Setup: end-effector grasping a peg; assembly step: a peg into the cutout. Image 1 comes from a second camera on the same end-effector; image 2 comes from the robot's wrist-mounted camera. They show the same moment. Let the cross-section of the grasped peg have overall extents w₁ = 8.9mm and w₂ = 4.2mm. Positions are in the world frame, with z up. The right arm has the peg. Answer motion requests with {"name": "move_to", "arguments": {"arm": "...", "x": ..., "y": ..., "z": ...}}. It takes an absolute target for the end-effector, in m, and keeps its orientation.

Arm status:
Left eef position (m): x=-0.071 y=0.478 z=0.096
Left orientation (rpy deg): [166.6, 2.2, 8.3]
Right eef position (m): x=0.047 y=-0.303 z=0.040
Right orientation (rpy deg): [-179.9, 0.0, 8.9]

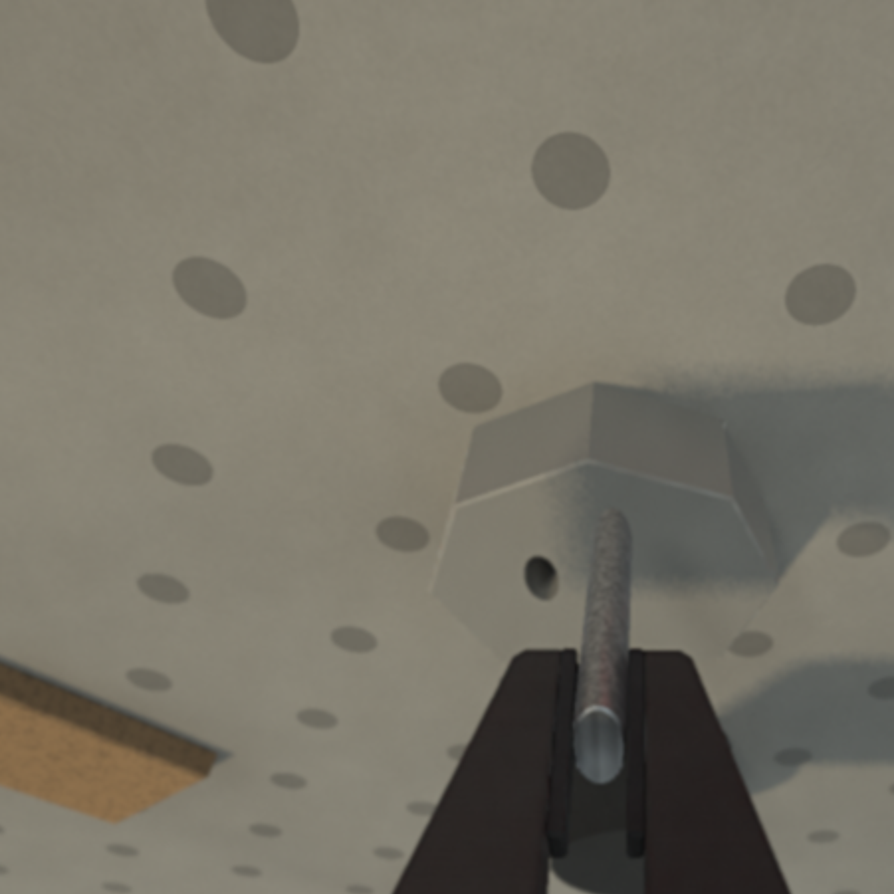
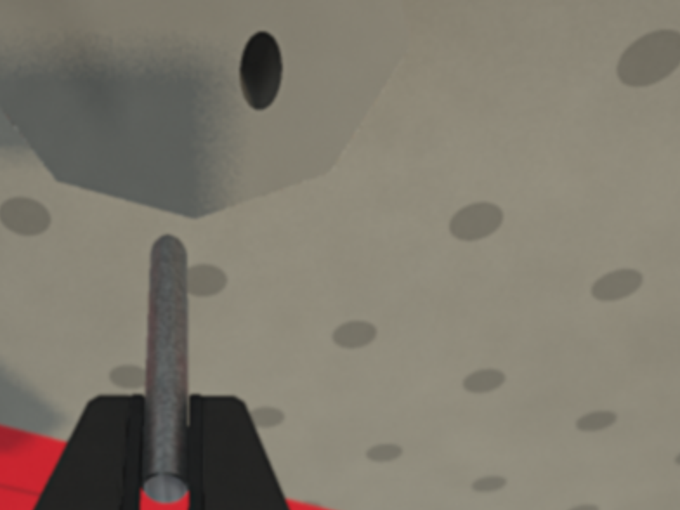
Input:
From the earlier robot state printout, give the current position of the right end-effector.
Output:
x=0.047 y=-0.303 z=0.040

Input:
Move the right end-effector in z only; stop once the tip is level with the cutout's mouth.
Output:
{"name": "move_to", "arguments": {"arm": "right", "x": 0.047, "y": -0.303, "z": 0.031}}

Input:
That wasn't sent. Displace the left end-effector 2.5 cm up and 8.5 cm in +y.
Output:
{"name": "move_to", "arguments": {"arm": "left", "x": -0.071, "y": 0.563, "z": 0.121}}
